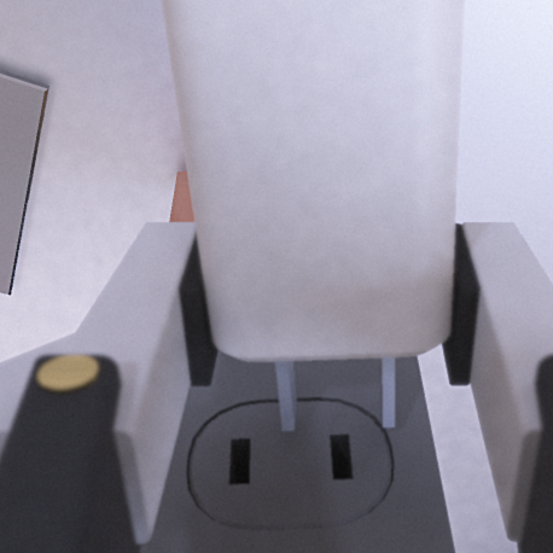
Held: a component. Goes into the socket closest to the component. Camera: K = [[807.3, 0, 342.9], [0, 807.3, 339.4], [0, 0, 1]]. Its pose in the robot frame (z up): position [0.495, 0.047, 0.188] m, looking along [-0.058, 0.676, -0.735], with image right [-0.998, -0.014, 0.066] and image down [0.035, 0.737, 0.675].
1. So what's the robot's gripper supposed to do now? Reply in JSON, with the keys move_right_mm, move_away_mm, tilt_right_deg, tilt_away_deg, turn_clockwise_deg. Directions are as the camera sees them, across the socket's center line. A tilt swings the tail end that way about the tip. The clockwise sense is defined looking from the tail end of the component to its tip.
{"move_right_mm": -6.2, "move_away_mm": -5.4, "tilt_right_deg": 3, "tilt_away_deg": -9, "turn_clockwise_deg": -3}
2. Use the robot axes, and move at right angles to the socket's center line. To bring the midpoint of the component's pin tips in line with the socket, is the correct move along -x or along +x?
+x
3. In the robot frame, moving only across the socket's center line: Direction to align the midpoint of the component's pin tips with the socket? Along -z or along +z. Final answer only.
+z
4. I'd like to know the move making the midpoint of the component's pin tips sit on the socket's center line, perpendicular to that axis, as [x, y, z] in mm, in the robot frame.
[6.3, 0.0, 5.2]
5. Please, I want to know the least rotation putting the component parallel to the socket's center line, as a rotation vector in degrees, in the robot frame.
[-9, 0, -2]
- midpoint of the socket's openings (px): (290, 458)
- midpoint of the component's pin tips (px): (338, 415)
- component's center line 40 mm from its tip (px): (322, 109)
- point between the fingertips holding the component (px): (330, 269)
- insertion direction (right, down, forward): [-0.01, 0.74, 0.68]
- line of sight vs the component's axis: 51.1°
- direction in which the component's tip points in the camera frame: [0.04, 0.83, 0.55]
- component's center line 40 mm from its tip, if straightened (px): (342, 135)
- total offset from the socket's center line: 8.2 mm
